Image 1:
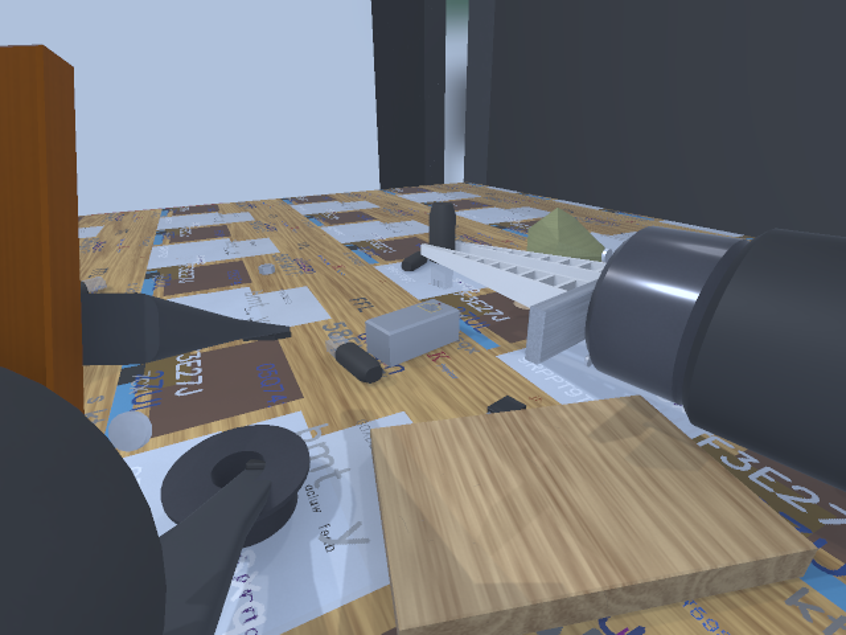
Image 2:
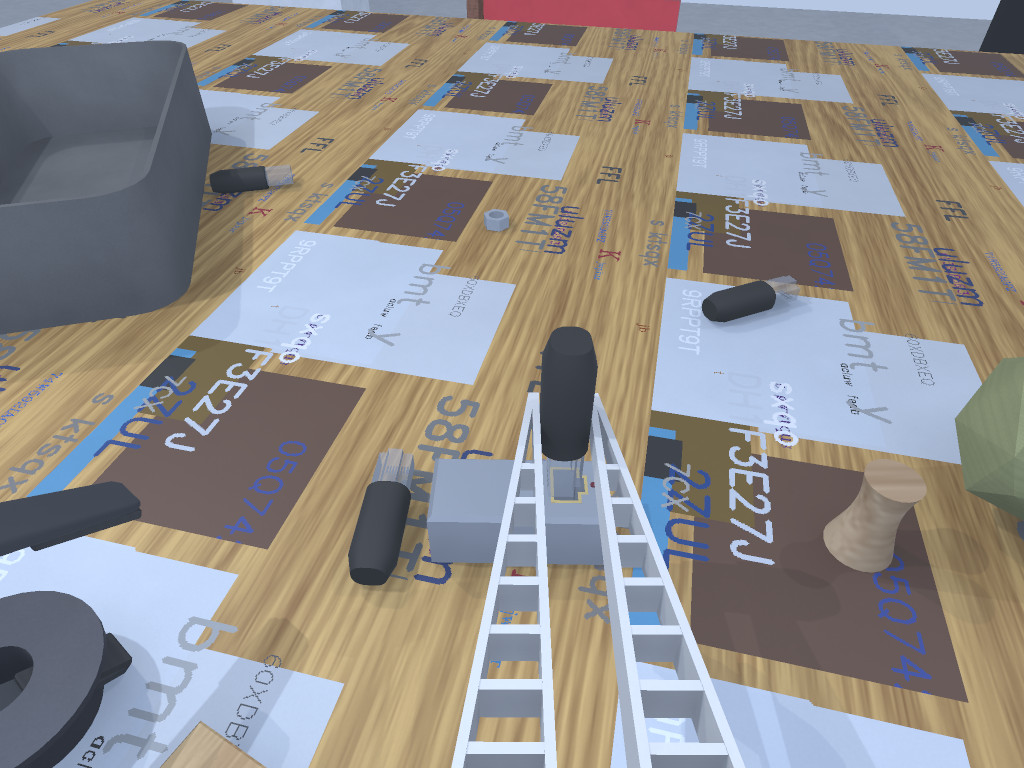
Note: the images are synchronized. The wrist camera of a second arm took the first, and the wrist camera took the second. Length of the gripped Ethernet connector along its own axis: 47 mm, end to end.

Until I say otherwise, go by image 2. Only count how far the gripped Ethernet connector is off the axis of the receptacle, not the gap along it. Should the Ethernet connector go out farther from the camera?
Yes
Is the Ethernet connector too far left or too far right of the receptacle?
left
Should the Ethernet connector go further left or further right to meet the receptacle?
right
